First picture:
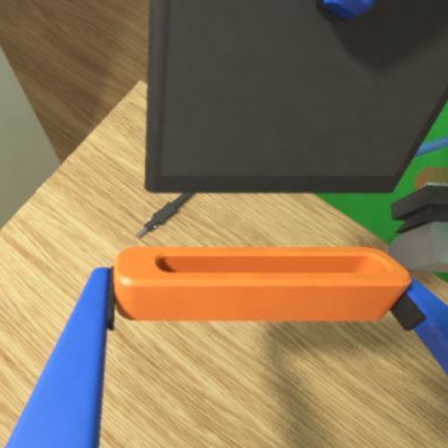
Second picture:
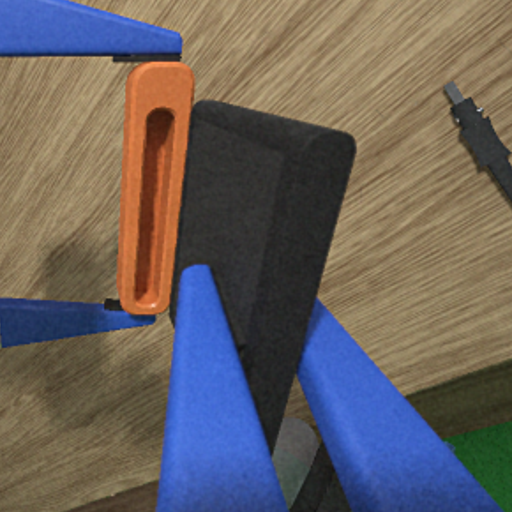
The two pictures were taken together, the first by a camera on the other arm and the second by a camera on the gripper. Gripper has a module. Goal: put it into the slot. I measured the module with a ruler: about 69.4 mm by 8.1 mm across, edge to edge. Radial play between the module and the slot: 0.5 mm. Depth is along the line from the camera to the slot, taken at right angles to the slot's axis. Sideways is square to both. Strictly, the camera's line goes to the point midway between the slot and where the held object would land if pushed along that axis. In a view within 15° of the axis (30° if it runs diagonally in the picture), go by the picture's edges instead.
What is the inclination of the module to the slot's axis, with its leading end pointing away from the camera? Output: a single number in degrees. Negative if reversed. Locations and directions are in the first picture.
0
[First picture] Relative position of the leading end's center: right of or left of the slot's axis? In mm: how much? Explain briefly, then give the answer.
Leading end at [266, 187], slot at [271, 261]
Gap along the axis ≈ 20.8 mm
Pushed straight in, it lands at [248, 249]
Its miss has a component of 26.4 px left
Scale that way ≈ 3.37 px/mm
Offset = 26.4 / 3.37 = 7.8 mm
Answer: 7.8 mm left
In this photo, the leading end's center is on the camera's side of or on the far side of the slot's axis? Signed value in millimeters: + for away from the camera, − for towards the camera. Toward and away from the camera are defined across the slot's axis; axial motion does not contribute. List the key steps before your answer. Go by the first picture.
The first picture: leading end at [266, 187], slot at [271, 261]
The second picture: leading end at [191, 223], slot at [153, 218]
Let g be the gap along the axis, d the offset away from the first picture's camera, and s the offset to the right in the first picture
s ≈ -7.8 mm
In the first picture it looks 19.5 mm out along the axis: 0.85 g + 0.53 d + 0.02 s = 19.5
In the second picture it looks 7.4 mm out along the axis: 0.37 g + 0.82 d + 0.45 s = 7.4
Solving: g = 20.6 mm, d = 4.0 mm
Answer: 4.0
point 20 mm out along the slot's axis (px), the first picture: [294, 201]
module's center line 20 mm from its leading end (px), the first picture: [291, 107]
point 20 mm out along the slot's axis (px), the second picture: [166, 238]
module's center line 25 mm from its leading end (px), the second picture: [217, 255]
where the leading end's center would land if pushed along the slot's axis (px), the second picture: [175, 203]
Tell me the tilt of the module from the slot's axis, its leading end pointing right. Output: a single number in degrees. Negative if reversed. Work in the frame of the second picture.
0
